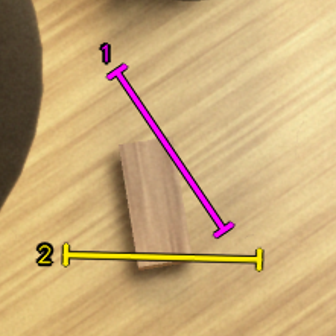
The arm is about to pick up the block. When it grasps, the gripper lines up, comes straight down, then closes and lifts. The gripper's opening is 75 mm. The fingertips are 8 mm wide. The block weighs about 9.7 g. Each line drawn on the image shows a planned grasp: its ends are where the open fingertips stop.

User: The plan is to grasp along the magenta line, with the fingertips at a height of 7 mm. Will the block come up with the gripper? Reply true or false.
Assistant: false
